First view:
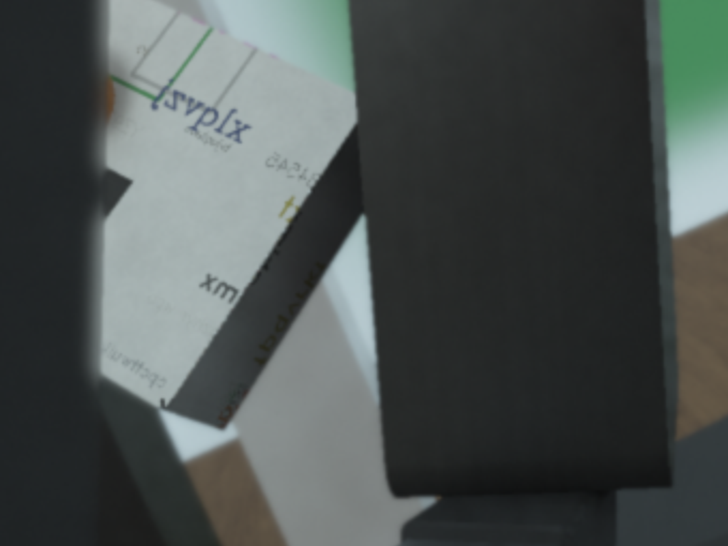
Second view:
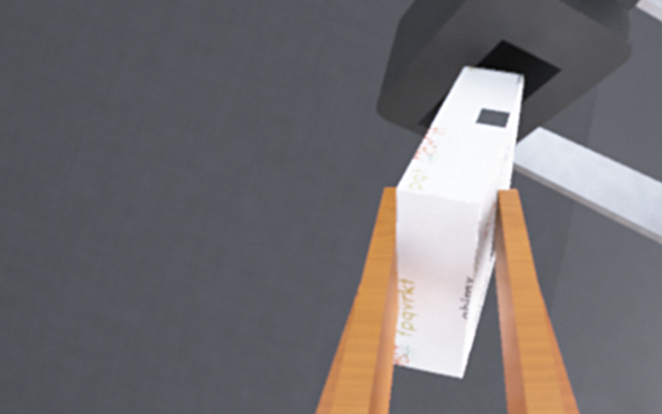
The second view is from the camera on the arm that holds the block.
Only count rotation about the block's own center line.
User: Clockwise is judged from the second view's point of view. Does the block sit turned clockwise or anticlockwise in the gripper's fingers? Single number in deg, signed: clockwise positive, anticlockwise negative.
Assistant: 3.2

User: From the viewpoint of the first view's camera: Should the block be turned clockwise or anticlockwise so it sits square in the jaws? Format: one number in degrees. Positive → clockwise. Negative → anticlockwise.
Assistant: 3.2

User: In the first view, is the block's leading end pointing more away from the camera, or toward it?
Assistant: toward

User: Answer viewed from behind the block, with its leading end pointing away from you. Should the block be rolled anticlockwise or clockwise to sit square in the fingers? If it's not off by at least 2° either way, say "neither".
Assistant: anticlockwise
